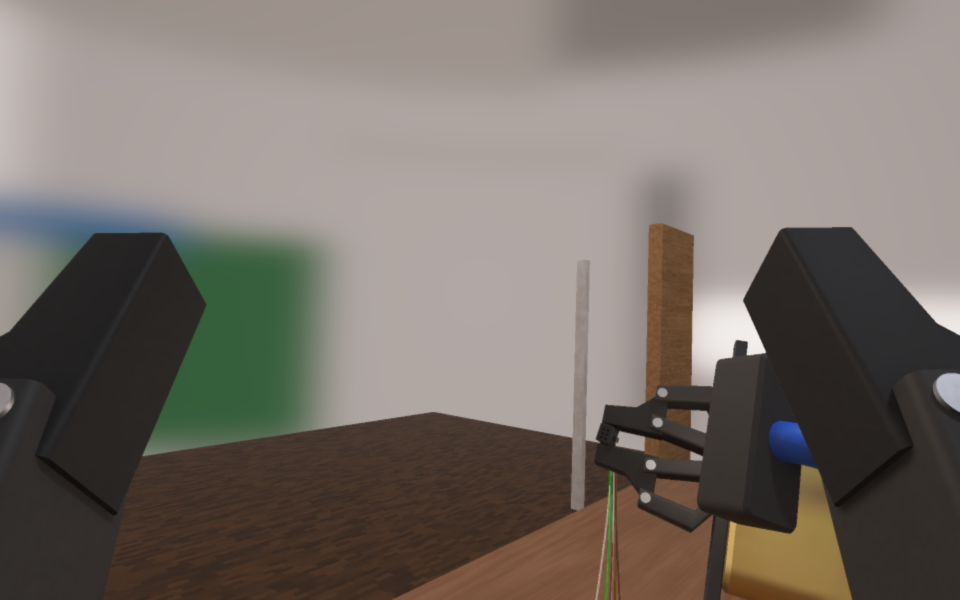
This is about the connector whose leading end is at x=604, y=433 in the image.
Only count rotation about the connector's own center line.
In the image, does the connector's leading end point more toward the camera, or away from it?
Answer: Toward
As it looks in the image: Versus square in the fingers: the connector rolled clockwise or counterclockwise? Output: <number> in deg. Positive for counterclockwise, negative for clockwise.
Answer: -7.9
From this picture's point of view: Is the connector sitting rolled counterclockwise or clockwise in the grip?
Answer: Clockwise
